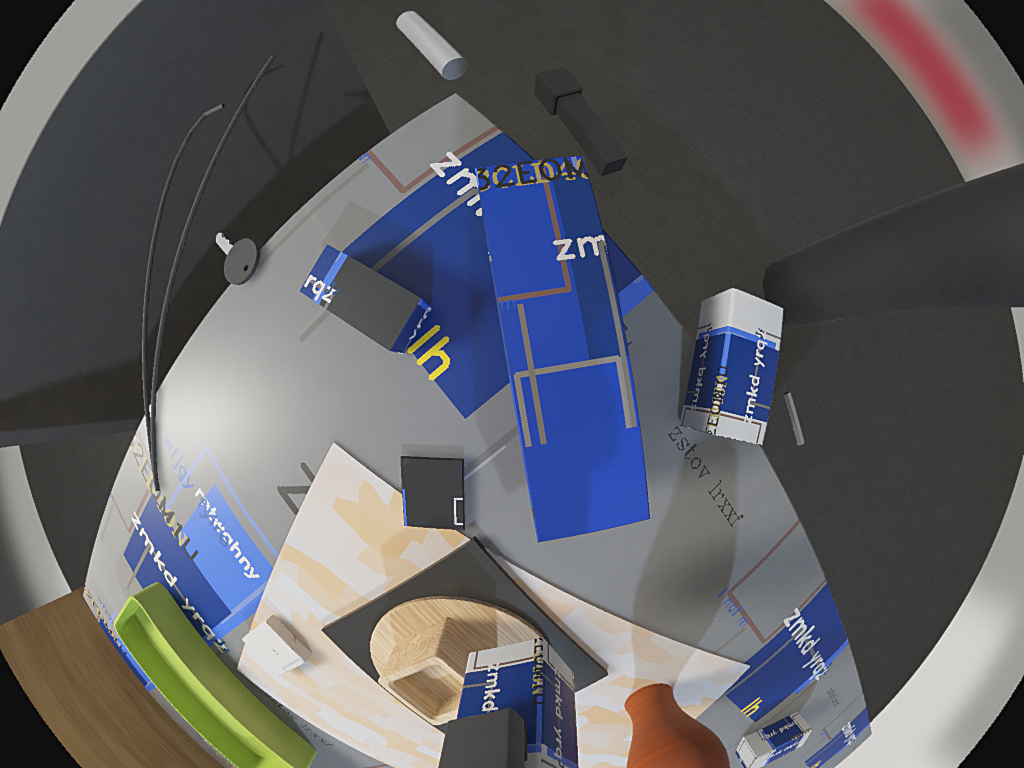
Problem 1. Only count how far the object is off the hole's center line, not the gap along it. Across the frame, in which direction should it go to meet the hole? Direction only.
left
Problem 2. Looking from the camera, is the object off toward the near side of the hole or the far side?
Near side
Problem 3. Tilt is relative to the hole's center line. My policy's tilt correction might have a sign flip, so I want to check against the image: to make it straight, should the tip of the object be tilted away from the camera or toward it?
The tip should be tilted away from the camera.
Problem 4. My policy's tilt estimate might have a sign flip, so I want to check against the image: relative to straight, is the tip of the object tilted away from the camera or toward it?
The tip is tilted toward the camera.
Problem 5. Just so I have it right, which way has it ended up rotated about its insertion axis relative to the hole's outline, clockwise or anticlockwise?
Clockwise
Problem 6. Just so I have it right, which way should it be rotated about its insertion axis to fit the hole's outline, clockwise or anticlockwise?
Anticlockwise
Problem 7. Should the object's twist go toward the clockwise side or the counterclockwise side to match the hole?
counterclockwise
